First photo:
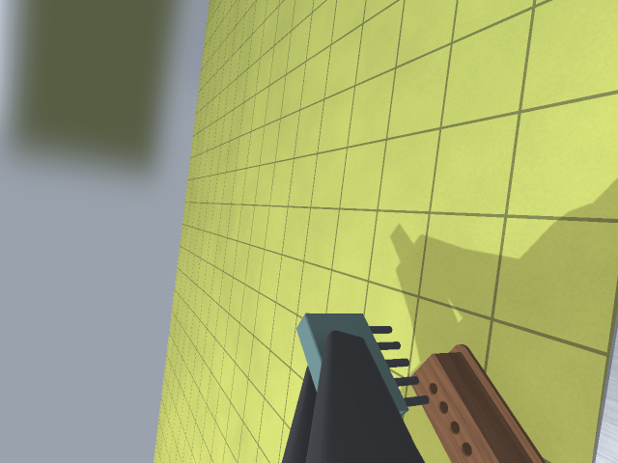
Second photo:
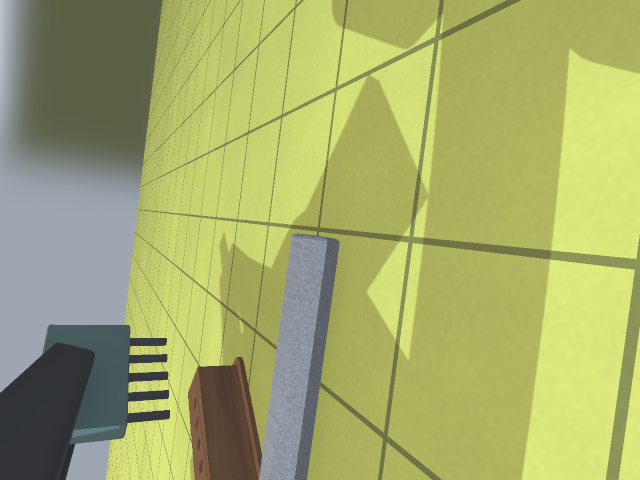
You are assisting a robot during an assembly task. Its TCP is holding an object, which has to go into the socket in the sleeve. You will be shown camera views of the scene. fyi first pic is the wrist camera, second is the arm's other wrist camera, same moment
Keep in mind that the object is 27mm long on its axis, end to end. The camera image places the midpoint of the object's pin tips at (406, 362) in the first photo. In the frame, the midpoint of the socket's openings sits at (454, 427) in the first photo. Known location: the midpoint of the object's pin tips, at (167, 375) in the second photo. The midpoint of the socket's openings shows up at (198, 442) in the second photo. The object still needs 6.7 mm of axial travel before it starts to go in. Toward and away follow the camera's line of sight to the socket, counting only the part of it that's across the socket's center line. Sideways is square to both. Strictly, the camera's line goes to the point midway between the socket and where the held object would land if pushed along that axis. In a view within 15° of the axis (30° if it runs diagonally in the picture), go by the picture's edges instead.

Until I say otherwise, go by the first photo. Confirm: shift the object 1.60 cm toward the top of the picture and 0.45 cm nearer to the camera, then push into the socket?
Not yet. That move goes the wrong way. Move the object 1.60 cm toward the bottom of the picture and 0.45 cm nearer to the camera. Then push it straight in.
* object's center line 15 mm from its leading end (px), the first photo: (359, 365)
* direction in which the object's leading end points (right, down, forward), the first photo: [0.88, 0.10, 0.47]
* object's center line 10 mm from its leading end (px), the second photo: (123, 377)
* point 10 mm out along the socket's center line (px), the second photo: (152, 448)
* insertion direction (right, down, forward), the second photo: [0.88, 0.10, 0.47]
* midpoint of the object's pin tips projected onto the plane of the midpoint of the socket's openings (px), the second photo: (195, 374)
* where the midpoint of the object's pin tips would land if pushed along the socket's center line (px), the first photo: (426, 361)
